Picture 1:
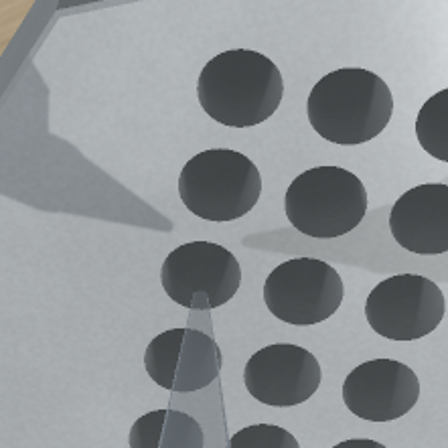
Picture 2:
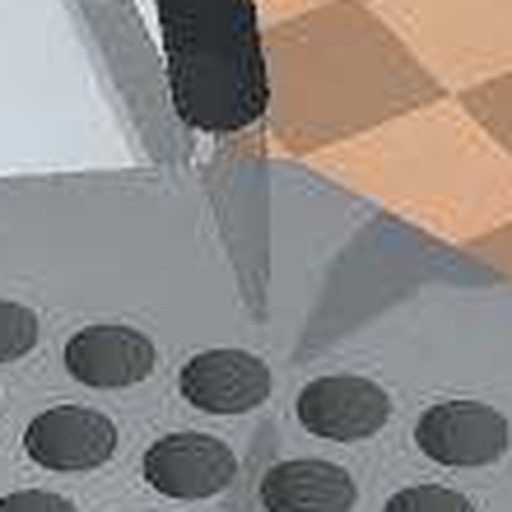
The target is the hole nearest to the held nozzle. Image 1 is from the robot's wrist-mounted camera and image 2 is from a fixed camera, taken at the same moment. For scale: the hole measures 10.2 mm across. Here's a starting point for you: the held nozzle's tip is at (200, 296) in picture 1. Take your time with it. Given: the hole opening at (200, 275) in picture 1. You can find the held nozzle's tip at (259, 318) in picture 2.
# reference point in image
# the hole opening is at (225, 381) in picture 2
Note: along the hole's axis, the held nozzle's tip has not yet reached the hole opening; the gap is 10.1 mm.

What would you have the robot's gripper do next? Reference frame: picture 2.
Swing the held nozzle's back end 8° right, pivoting on its tip. Move the held nozzle 3.6 mm left. Then slide it straight in.
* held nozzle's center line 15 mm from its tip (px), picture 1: (196, 388)
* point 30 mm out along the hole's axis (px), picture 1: (199, 431)
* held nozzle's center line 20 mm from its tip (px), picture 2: (235, 178)
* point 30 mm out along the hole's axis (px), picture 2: (226, 178)
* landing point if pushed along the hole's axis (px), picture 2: (258, 384)
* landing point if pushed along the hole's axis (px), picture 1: (201, 251)
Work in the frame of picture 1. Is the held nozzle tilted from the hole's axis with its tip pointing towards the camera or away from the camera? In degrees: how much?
8° towards
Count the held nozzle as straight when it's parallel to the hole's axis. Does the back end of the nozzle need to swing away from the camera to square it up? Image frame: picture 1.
No
